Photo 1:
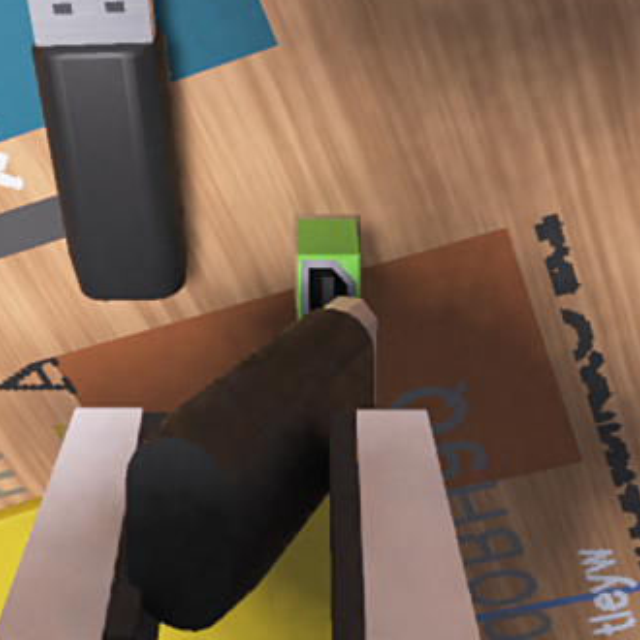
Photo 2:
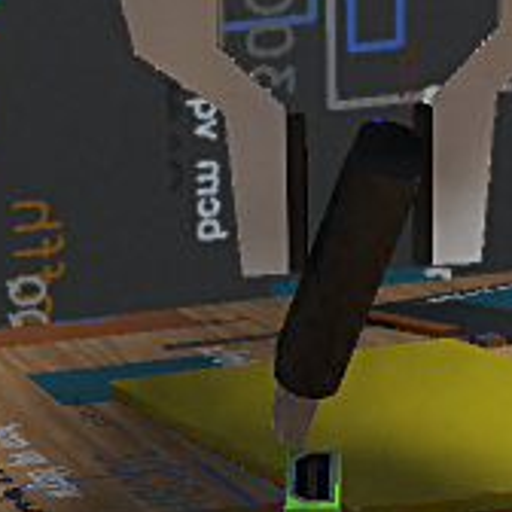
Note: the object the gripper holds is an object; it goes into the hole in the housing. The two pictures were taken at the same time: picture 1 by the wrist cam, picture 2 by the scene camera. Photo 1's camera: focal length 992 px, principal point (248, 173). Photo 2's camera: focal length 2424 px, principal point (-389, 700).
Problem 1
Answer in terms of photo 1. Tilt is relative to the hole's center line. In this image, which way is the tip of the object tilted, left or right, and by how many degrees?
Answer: Right, 18 degrees

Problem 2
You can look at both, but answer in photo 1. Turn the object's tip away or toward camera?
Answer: toward

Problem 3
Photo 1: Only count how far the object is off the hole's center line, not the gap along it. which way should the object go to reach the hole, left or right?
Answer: left

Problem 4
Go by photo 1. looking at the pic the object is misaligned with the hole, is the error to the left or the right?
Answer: to the right
